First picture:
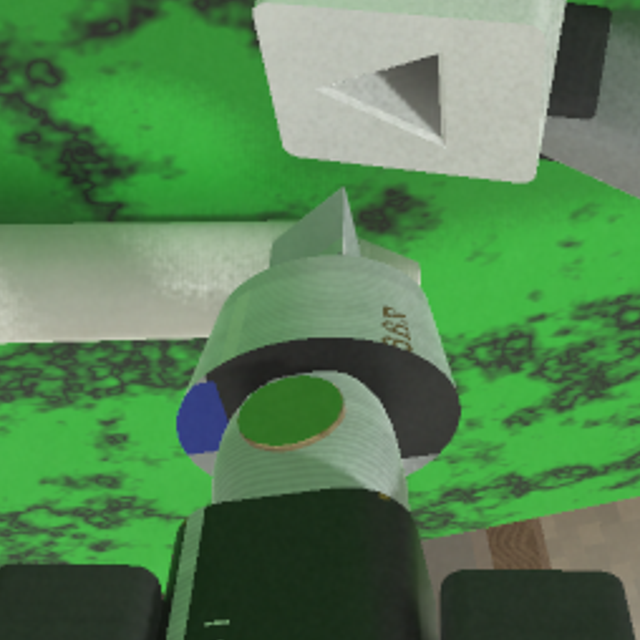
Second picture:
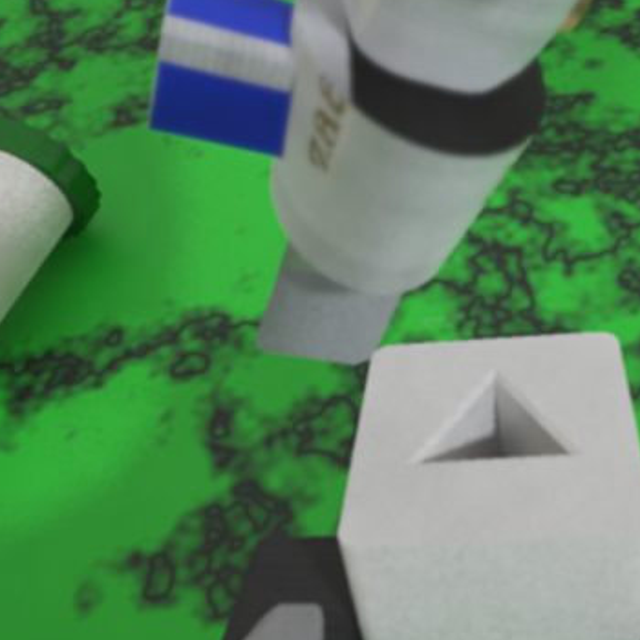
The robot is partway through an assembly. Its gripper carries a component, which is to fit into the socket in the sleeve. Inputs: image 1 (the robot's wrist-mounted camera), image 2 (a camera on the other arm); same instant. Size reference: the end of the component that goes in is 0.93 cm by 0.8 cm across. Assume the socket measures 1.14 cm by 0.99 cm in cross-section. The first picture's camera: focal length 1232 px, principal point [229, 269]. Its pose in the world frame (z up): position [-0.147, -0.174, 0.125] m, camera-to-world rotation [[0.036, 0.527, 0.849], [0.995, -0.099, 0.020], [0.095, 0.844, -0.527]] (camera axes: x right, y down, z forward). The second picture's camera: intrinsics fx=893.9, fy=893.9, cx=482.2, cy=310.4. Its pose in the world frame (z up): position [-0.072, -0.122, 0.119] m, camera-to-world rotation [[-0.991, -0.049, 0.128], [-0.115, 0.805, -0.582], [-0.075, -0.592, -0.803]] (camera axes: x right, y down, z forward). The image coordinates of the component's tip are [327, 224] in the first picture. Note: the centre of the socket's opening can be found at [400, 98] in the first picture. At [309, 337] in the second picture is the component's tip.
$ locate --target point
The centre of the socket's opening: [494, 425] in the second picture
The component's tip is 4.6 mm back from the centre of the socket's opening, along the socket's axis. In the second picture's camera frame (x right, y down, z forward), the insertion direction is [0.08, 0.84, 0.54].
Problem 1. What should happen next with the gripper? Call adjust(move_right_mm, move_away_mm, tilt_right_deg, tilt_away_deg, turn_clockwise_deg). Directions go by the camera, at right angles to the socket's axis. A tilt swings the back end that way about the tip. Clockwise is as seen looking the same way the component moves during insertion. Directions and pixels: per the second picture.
adjust(13.2, -9.5, -24, 18, 10)
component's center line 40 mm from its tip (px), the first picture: [309, 527]
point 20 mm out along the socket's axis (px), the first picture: [351, 300]
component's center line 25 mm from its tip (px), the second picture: [405, 90]
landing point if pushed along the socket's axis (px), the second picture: [319, 382]
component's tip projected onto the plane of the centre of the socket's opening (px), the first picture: [337, 185]
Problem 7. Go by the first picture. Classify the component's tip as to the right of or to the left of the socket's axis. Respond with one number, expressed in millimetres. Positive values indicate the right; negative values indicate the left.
-3.5
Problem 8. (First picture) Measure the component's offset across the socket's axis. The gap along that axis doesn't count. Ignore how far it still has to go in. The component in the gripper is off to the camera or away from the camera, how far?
Away from the camera, 15.9 mm.
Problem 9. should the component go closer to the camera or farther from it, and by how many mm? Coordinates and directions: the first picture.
closer to the camera, 15.9 mm
